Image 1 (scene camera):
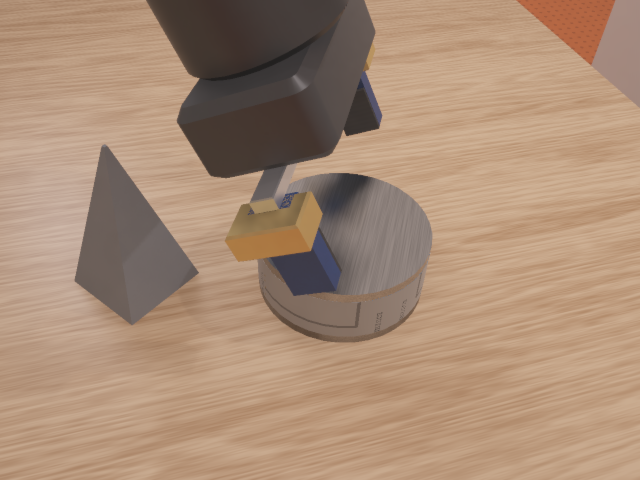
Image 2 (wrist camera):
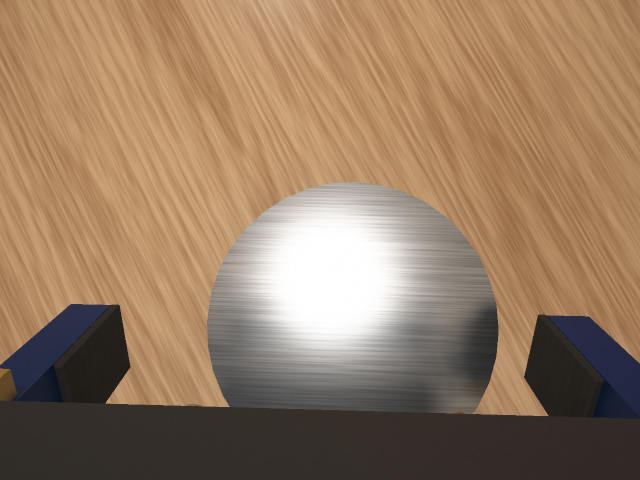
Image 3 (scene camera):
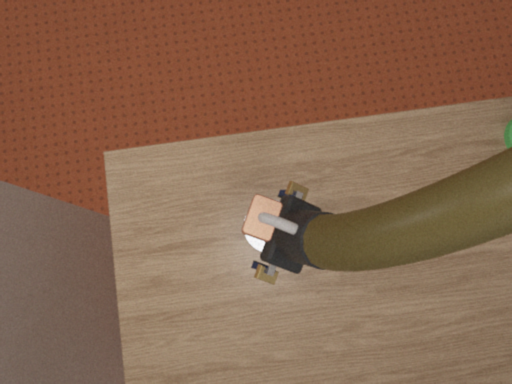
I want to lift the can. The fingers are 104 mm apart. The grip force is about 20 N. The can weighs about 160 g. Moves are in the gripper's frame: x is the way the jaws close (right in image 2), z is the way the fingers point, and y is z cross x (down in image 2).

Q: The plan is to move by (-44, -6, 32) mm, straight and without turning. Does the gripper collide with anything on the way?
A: Yes.
